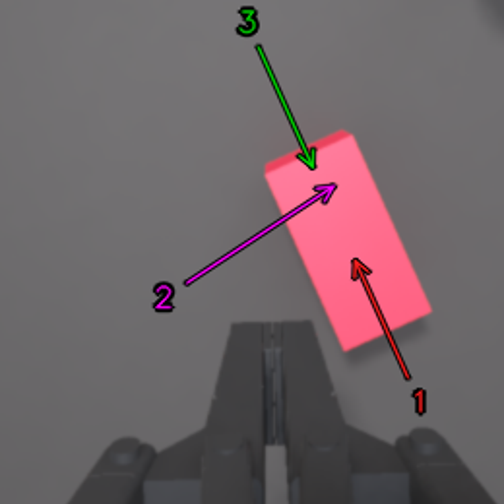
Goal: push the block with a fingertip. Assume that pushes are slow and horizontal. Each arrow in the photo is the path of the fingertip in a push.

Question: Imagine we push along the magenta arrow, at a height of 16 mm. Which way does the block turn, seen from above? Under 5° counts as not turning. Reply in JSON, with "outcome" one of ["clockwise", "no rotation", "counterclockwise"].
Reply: {"outcome": "clockwise"}
